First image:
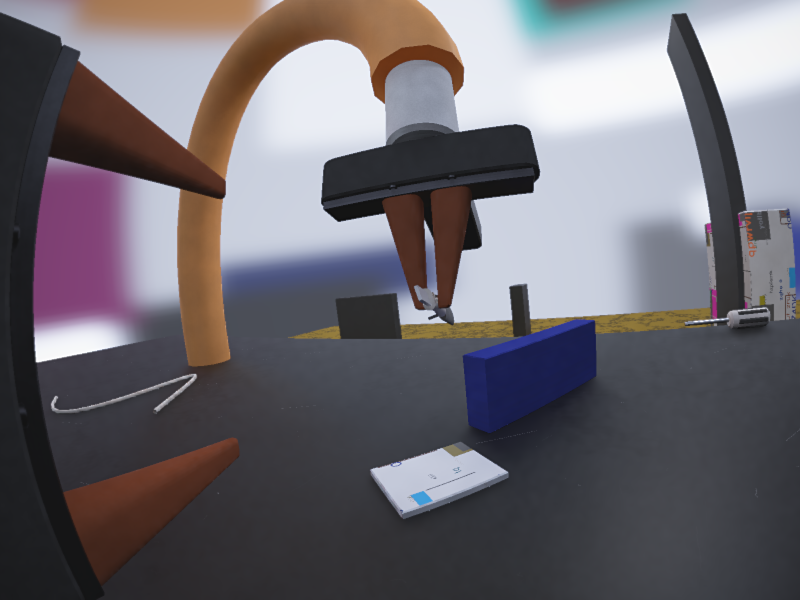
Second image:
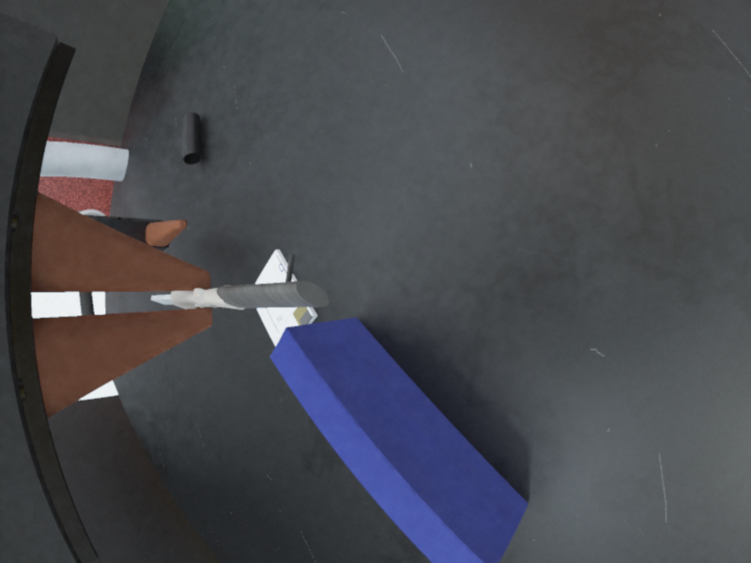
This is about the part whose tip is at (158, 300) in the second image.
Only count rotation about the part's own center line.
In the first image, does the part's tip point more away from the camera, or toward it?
toward

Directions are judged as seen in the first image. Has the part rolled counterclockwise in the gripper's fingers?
yes

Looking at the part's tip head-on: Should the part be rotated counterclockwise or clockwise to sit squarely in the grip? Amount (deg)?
17° clockwise
